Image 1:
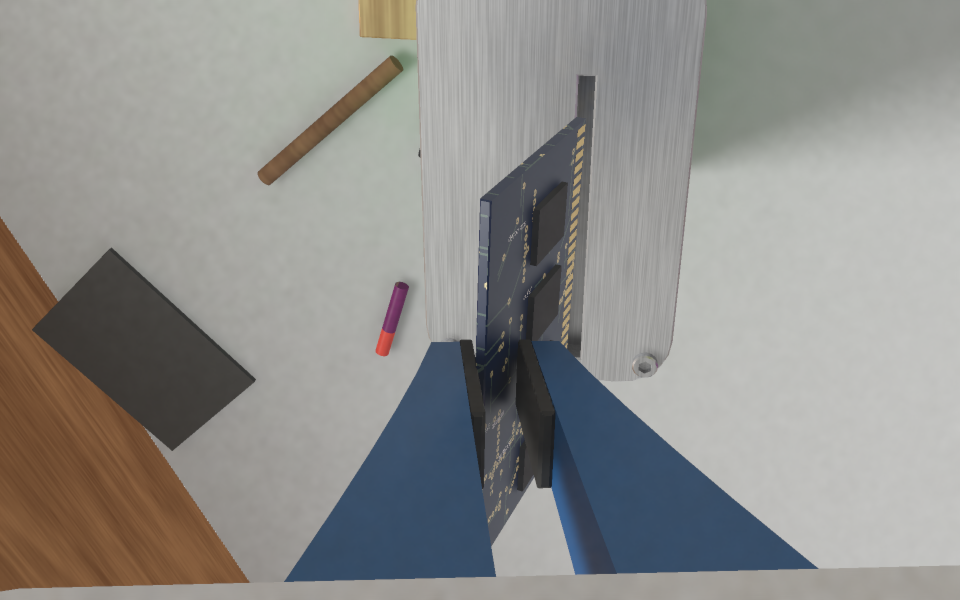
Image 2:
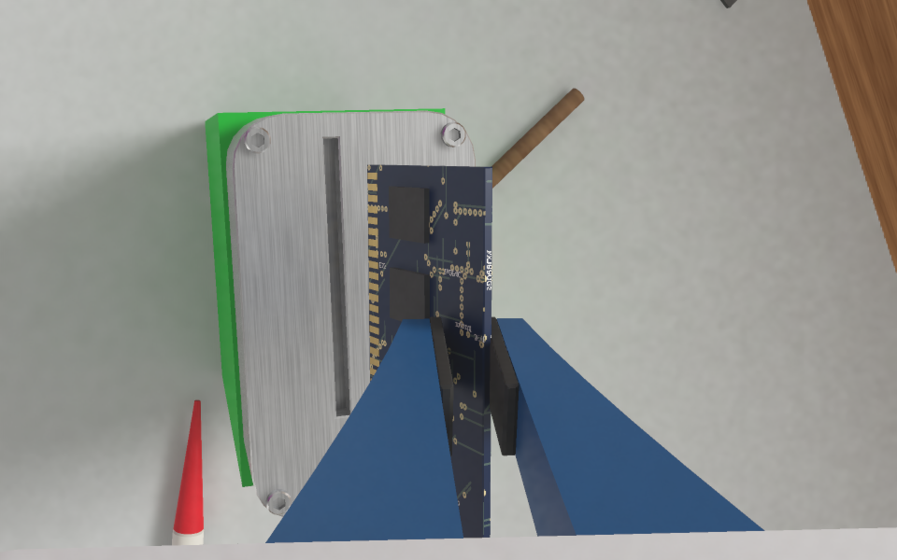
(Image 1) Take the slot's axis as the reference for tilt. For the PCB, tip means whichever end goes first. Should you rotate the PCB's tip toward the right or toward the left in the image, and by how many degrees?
Toward the left, 16°
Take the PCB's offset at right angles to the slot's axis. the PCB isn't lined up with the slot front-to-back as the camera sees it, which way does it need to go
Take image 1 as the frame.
back, away from the camera
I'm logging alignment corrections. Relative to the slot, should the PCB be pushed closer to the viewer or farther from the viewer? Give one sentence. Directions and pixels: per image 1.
It should be pushed farther from the viewer.
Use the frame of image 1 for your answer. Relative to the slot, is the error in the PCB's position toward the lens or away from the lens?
Toward the lens
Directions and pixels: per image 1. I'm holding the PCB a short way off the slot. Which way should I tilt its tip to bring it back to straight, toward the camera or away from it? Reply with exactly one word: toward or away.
away
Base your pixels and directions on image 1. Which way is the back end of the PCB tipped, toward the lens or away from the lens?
Away from the lens
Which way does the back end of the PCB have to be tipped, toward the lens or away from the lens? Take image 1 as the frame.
Toward the lens
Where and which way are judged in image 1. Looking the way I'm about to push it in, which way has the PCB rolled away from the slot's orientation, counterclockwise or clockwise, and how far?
Clockwise, 2°.
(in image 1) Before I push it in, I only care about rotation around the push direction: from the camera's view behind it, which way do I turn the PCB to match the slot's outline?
Counterclockwise
